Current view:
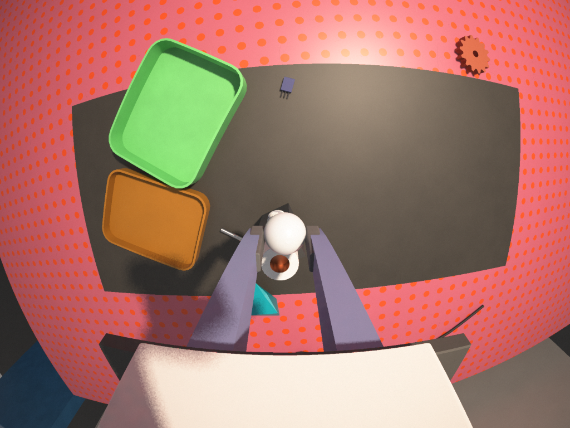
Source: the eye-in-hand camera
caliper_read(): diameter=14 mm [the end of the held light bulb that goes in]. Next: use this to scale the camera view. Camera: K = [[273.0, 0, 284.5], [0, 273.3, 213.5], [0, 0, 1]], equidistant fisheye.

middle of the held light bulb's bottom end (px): x=277, y=219
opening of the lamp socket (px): x=279, y=264
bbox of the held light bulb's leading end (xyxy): [267, 209, 287, 229]
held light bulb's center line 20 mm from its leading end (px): x=282, y=228
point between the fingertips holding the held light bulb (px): x=284, y=233
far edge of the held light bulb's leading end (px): x=276, y=229
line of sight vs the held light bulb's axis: 18°
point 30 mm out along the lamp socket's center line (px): x=278, y=283
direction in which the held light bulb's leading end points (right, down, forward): [-0.17, -0.25, 0.95]
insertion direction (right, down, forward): [0.00, -0.25, 0.97]
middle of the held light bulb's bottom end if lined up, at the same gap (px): x=279, y=269
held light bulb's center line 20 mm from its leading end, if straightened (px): x=276, y=228
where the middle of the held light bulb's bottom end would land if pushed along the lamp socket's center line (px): x=277, y=215
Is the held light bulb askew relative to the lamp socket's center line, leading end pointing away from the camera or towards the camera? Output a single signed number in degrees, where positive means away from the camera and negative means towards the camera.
1
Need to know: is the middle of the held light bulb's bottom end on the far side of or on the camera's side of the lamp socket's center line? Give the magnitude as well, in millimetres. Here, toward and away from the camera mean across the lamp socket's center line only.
36.6 mm to the camera's side
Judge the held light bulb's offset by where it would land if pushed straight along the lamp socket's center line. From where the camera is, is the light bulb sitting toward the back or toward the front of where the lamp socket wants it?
front
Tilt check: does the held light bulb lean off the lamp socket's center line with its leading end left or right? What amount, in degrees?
10° left
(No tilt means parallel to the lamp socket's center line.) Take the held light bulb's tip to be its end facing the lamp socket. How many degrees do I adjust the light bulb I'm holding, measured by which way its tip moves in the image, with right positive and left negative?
10°
